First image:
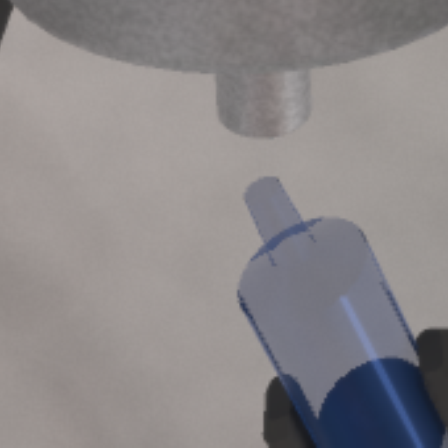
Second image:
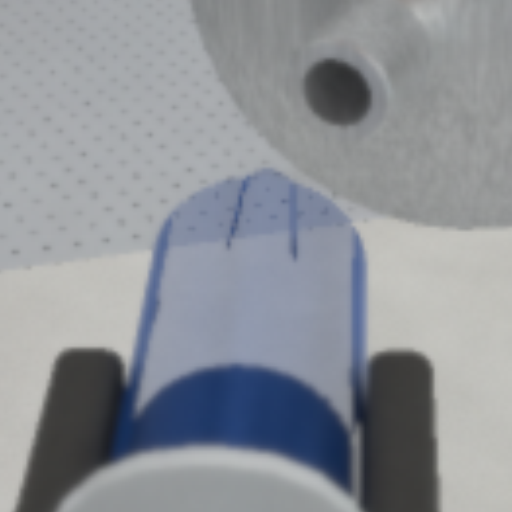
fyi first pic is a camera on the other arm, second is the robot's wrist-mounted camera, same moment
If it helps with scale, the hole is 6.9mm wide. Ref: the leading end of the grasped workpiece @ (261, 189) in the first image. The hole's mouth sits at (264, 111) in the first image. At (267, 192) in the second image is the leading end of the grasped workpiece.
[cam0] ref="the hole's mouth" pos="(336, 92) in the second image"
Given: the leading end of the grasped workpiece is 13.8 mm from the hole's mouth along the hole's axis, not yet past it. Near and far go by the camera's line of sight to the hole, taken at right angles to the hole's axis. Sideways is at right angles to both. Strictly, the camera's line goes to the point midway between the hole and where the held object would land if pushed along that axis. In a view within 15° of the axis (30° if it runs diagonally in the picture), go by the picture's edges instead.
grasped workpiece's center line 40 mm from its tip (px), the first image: (379, 419)
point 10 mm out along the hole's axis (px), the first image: (267, 183)
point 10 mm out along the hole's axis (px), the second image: (294, 140)
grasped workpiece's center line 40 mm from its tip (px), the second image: (238, 479)
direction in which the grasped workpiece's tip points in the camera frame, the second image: [0.00, -0.46, 0.89]
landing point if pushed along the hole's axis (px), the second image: (327, 124)
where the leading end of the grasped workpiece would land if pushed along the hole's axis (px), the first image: (257, 94)
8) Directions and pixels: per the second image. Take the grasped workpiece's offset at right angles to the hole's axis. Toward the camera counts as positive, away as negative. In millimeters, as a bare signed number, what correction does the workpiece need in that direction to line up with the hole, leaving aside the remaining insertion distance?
3.4
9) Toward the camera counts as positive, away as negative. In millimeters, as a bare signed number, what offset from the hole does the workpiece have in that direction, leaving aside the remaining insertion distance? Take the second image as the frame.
-3.4
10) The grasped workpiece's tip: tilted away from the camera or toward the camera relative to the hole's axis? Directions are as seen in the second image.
away
